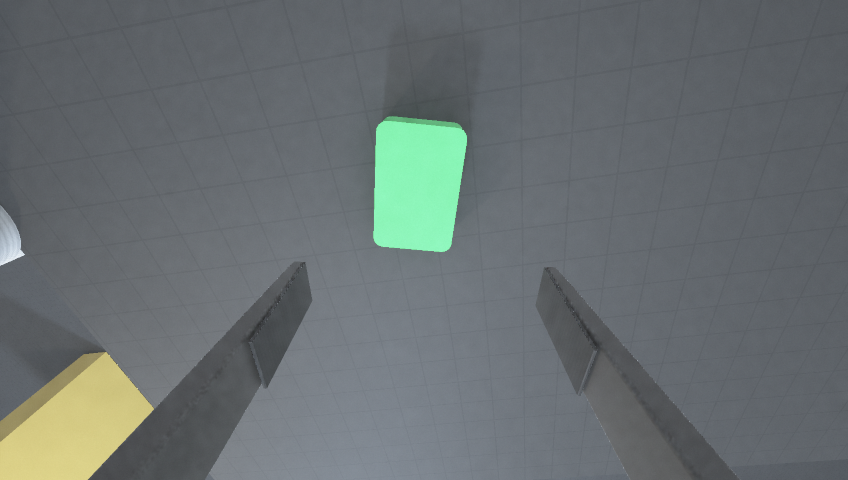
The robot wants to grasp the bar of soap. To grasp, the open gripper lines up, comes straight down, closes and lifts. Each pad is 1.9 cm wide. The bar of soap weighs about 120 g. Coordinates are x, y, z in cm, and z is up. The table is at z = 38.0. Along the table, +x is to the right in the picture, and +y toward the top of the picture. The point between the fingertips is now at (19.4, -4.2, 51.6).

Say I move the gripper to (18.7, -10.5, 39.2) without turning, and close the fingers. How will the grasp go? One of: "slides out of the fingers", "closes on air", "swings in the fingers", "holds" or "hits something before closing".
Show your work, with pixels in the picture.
Open fingertips: (361, 258) and (472, 261)
Their height above the table: 1.2 cm
Way in: clear.
Between the pads: nothing. They close 0.7 cm to the side of it.
Answer: closes on air
